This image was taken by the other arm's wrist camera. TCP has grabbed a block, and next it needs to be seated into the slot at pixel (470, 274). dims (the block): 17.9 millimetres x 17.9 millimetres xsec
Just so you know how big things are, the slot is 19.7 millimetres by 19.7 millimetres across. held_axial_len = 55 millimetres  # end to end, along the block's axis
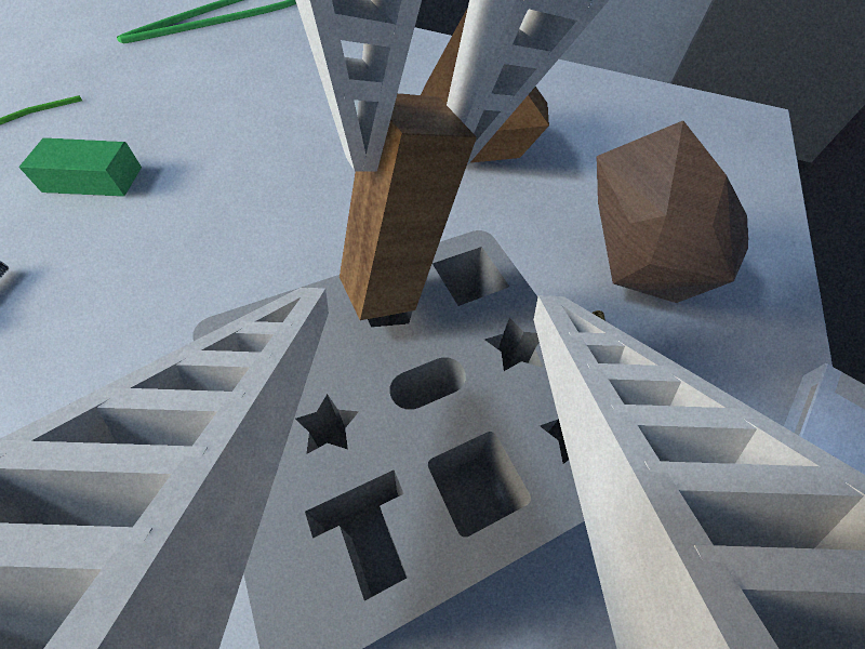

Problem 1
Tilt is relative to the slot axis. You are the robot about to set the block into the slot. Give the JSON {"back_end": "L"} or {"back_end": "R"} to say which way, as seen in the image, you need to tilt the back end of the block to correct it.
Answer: {"back_end": "L"}
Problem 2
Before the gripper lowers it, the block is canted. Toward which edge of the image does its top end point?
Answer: Right
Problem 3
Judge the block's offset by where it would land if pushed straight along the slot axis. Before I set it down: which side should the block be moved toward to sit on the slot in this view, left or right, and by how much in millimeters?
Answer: Right, 29.6 millimeters
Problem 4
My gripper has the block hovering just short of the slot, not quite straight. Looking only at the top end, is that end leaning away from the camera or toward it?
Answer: Away from the camera.
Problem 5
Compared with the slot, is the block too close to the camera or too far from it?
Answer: Too close
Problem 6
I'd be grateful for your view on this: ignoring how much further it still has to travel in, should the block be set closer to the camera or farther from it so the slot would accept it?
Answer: farther
